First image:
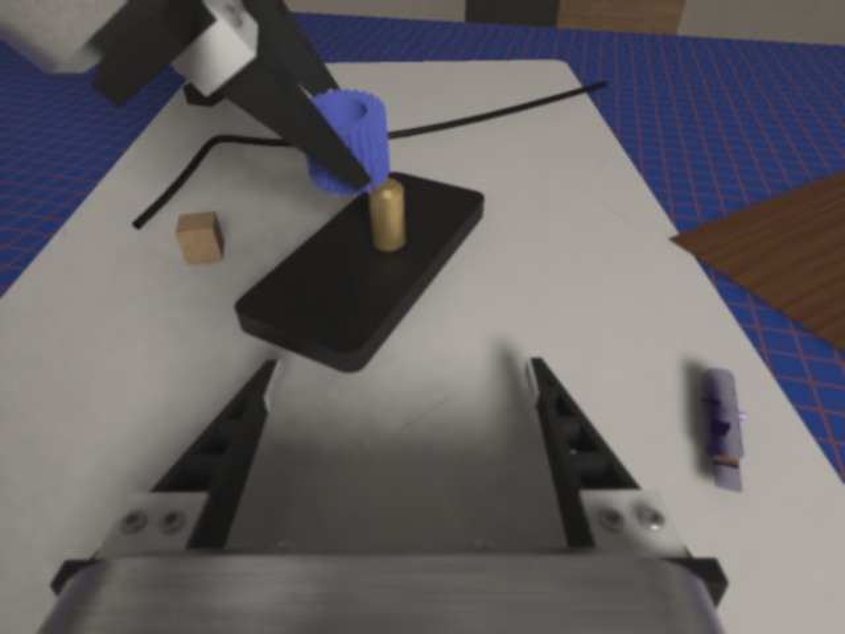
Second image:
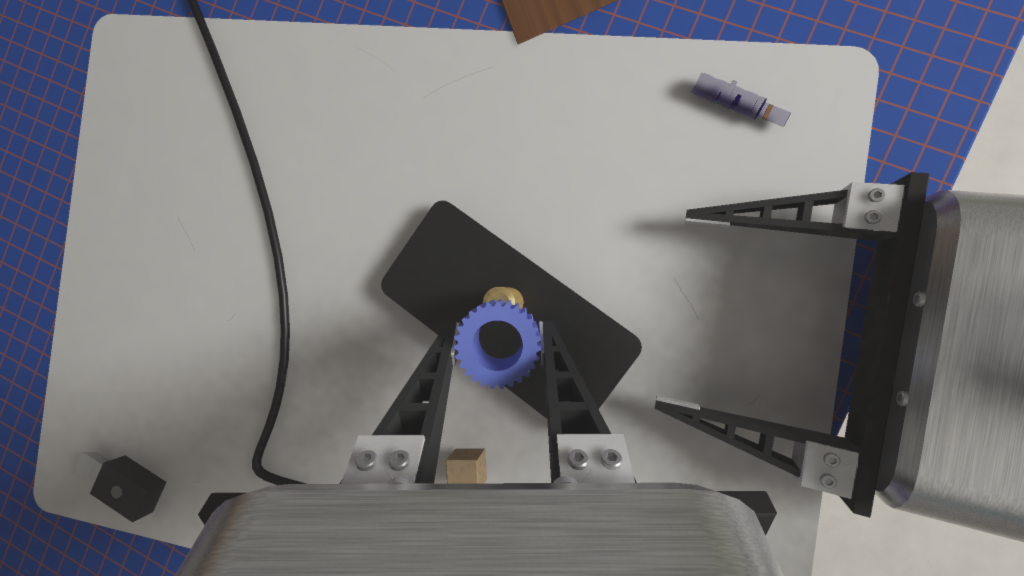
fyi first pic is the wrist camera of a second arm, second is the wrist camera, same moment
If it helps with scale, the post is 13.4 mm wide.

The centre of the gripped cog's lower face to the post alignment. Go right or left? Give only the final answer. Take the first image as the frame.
right
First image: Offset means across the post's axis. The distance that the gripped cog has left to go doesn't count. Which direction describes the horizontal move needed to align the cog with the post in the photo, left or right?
Right
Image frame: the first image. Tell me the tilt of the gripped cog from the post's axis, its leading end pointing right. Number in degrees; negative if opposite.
1.7
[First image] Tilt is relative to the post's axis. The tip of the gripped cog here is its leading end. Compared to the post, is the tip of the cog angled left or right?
Right.
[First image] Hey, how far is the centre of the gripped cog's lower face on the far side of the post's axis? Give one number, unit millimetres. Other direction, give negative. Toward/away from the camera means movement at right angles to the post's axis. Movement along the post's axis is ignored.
-3.2
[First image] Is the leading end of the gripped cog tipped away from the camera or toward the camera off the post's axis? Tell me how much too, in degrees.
away, 8.1 degrees
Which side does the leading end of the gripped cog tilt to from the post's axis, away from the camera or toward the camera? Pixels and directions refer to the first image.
away
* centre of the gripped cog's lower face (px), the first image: (350, 170)
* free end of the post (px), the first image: (385, 184)
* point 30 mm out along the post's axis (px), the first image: (380, 105)
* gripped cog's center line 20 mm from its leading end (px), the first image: (342, 120)
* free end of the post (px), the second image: (498, 303)
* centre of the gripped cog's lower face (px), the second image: (500, 336)
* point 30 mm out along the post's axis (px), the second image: (480, 304)
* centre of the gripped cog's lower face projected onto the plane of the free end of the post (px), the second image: (504, 334)
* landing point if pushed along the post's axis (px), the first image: (352, 190)
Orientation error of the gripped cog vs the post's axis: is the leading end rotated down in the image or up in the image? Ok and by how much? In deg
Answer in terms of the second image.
up, 2.0 degrees
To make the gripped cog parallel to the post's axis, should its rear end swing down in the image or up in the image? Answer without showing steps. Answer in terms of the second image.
up
